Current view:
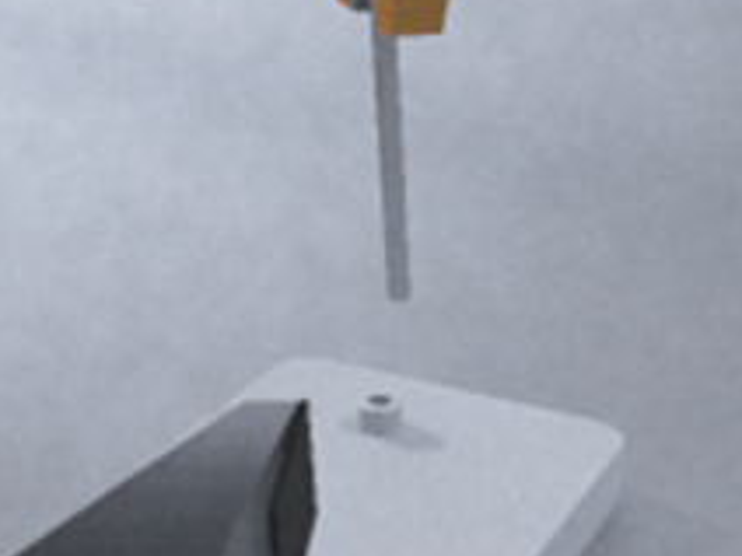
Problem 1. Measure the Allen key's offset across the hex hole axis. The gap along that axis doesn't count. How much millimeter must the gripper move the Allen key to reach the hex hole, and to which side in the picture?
2.6 mm to the left

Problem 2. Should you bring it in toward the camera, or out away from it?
In toward the camera

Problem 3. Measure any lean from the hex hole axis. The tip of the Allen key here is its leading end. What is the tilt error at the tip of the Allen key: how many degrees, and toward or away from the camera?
6.7° away from the camera

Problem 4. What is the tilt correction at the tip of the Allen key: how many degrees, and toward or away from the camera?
6.7° toward the camera

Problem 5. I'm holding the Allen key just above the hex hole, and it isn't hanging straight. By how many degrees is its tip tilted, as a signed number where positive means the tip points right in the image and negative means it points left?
3.4°
